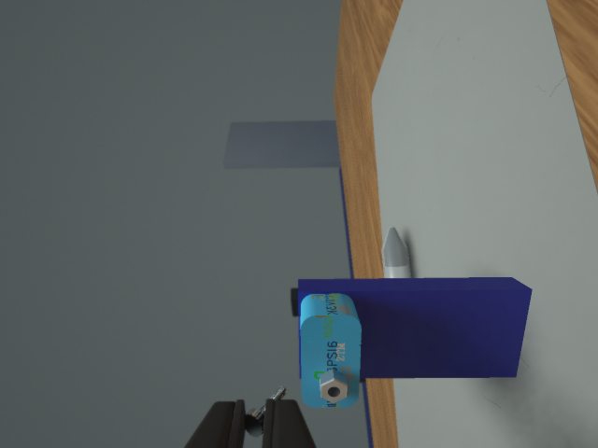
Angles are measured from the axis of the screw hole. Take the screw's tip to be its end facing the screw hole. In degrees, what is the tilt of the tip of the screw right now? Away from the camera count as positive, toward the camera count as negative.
+6.1°
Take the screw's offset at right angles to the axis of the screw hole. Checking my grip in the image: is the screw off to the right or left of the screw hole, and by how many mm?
Left, 17 mm
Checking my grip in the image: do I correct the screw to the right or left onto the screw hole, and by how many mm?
Right, 17 mm
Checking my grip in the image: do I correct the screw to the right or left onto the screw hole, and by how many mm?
Right, 17 mm
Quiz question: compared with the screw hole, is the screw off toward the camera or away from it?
Toward it
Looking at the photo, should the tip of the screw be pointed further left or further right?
It should be pointed further left.
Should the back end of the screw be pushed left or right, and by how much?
Right, 28.0°
